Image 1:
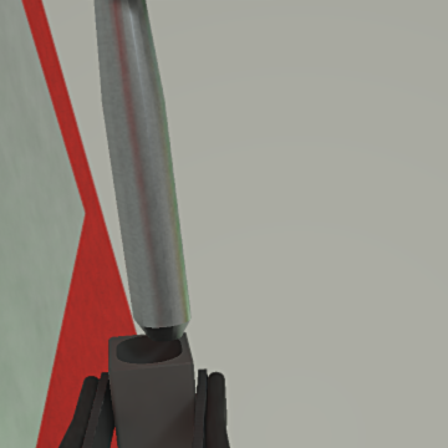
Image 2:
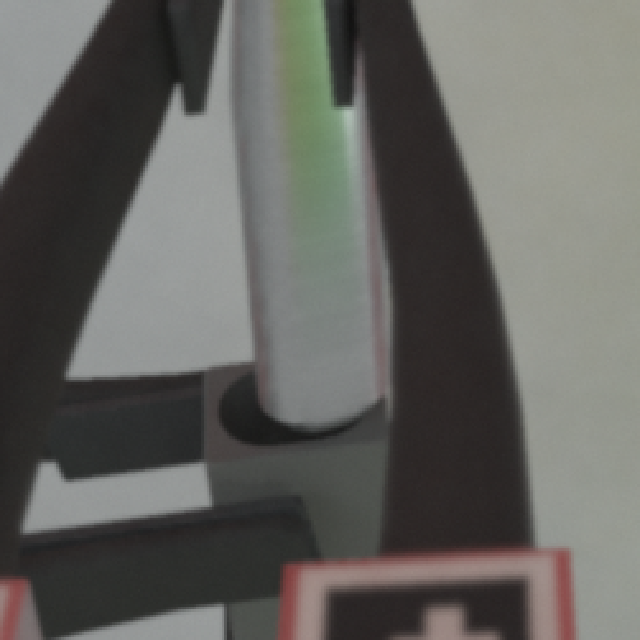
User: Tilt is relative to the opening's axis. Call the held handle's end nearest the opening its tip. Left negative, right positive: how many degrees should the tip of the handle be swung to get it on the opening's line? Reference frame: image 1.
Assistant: -2°
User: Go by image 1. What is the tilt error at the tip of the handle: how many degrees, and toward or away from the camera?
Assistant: 2° toward the camera
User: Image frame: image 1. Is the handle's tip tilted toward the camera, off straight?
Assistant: Yes.
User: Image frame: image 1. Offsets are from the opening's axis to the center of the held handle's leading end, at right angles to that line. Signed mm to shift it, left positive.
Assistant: 3.5 mm
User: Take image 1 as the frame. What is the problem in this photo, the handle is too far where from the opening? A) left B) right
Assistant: B
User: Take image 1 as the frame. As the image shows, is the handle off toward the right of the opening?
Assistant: Yes
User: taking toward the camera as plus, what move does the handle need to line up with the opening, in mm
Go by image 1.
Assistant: +3.8 mm
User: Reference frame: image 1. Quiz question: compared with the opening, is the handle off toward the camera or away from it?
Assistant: Away from it
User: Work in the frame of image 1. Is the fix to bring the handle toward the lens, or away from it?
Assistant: Toward the lens, 3.8 mm.
